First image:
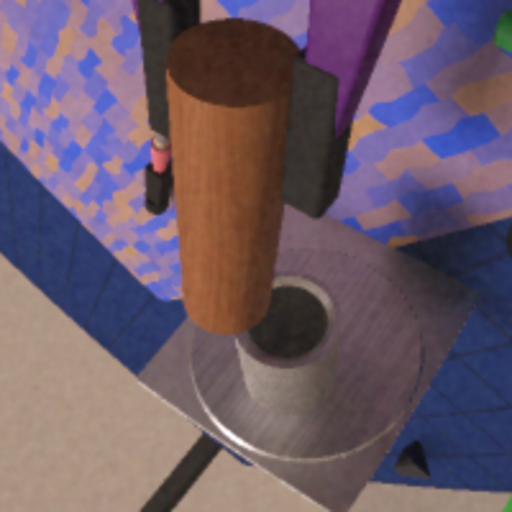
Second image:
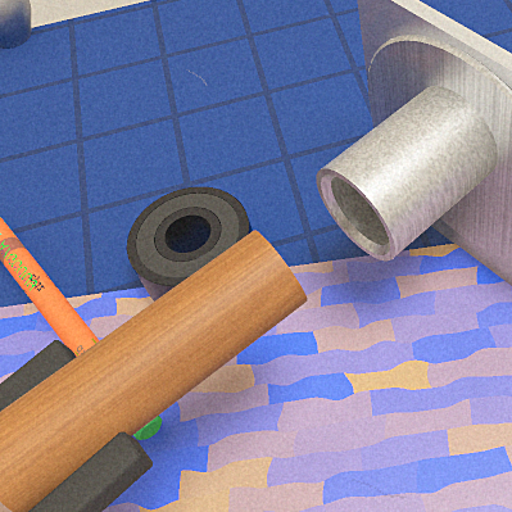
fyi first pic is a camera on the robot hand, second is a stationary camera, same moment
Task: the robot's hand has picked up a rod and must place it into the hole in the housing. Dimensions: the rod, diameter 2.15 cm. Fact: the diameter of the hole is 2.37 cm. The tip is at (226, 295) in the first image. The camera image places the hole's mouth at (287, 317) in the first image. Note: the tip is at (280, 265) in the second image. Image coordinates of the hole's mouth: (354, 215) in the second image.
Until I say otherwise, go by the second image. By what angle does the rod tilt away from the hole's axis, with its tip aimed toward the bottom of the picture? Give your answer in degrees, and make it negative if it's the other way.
3
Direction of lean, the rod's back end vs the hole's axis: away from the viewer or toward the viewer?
away
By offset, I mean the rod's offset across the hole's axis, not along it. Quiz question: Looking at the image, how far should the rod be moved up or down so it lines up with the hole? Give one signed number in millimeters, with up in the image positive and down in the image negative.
-2.0 mm
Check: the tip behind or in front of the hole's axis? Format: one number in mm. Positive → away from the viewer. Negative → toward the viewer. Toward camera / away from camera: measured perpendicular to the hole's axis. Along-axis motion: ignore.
-16.2
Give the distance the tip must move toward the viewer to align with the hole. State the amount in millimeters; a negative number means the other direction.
-16.2
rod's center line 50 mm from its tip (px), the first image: (231, 161)
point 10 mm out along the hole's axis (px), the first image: (286, 301)
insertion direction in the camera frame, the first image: [0.10, 0.60, 0.79]
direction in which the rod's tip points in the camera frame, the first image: [-0.02, 0.60, 0.80]
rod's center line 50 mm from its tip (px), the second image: (98, 400)
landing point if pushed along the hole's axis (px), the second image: (366, 195)
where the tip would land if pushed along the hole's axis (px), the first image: (237, 344)
